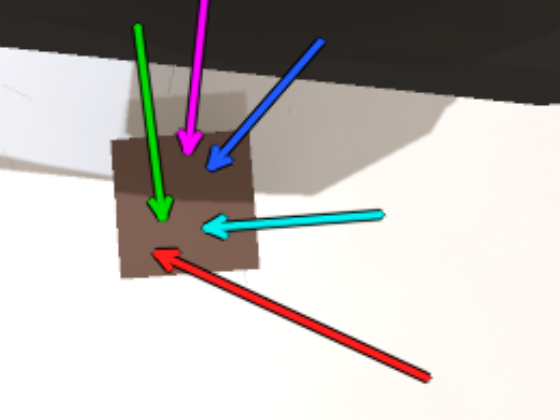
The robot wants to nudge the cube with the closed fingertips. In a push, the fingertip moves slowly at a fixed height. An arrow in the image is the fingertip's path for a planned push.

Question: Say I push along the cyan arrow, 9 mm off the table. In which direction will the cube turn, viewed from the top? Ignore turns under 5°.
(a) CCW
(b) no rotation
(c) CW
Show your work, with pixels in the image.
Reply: The push goes from [380, 214] to [206, 227].
In the image, it goes mostly left.
The center of mass is at [184, 199].
The push's line passes below the center of mass.
Pushing left, below the center of mass, turns it clockwise.
Answer: c
